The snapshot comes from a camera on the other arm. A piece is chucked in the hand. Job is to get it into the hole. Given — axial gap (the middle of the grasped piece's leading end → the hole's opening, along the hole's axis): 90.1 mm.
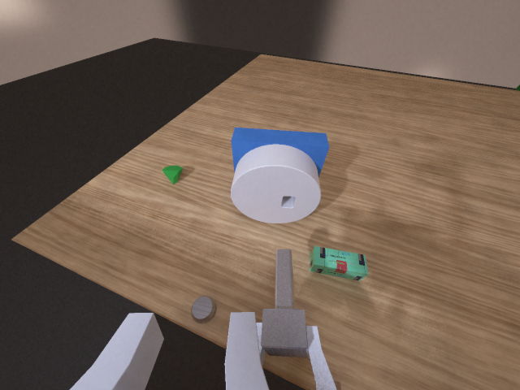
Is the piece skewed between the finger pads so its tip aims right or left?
Left
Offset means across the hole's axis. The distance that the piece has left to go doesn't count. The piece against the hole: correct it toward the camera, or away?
away
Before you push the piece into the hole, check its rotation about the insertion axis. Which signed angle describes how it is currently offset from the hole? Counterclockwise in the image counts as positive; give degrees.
+13°
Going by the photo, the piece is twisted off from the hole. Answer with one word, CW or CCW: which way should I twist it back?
CW
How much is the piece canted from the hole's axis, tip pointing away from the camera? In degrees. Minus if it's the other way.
7
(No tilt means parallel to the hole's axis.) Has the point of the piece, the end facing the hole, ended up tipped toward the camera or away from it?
Away from it
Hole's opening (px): (288, 202)
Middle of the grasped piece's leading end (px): (284, 255)
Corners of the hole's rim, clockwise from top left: (283, 196), (295, 197), (293, 208), (281, 207)
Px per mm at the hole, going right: 0.7
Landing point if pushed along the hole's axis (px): (284, 198)
